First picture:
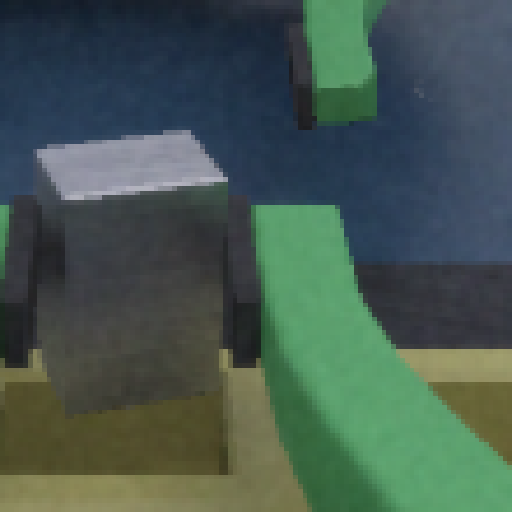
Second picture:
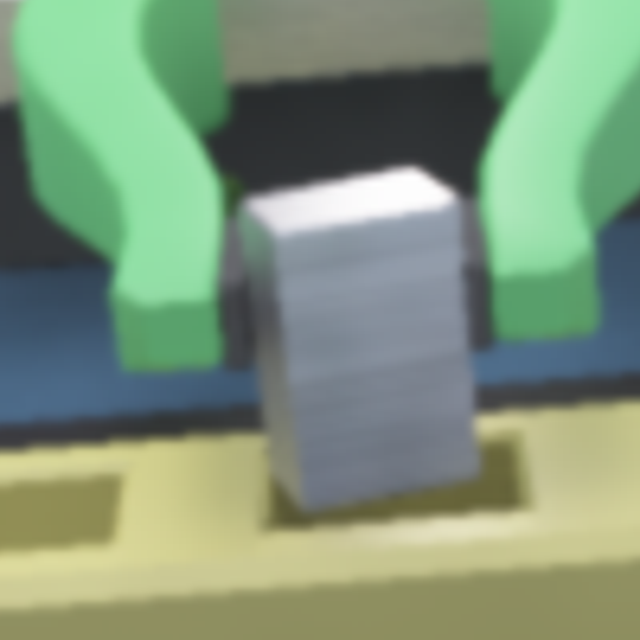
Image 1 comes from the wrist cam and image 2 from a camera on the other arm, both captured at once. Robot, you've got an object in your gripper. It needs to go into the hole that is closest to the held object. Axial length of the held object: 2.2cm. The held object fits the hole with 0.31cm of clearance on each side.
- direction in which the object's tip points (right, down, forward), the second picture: [0.09, 0.87, 0.48]
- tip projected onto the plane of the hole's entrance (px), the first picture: (127, 395)
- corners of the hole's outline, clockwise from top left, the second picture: (269, 452), (514, 432), (525, 508), (264, 529)
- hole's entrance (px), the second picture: (393, 479)
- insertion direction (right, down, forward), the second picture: [0.08, 0.85, 0.52]
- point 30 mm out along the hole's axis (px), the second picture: (361, 104)
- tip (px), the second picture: (374, 478)
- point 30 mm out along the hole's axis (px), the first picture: (110, 109)
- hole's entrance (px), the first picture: (111, 420)
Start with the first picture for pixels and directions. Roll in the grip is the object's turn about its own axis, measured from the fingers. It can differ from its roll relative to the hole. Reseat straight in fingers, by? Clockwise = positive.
+16.8°
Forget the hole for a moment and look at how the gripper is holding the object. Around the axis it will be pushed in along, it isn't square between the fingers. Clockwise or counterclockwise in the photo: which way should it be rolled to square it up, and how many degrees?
clockwise, 16.8 degrees
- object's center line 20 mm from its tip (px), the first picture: (130, 182)
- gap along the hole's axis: 2 mm
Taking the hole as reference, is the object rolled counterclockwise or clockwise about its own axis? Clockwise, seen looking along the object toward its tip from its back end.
counterclockwise
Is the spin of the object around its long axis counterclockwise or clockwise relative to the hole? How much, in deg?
counterclockwise, 16.9 degrees
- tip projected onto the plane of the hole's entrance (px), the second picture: (376, 501)
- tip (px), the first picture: (127, 377)
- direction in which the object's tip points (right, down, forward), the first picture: [-0.01, 0.88, 0.48]
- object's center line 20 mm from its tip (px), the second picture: (349, 226)
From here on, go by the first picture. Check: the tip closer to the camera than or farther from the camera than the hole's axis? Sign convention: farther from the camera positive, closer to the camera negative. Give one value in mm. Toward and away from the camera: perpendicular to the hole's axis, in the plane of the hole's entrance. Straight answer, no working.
+4
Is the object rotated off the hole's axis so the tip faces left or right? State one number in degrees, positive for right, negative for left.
-0.6
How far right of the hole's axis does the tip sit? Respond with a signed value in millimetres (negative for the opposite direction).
+1
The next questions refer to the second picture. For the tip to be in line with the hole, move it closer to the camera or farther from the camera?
farther
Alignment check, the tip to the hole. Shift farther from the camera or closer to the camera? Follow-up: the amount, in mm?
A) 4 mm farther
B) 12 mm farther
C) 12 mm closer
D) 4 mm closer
A
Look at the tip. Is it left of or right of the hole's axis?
left
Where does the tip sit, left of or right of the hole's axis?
left
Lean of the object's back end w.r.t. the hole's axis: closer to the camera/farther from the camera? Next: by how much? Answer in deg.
farther, 2.6 degrees
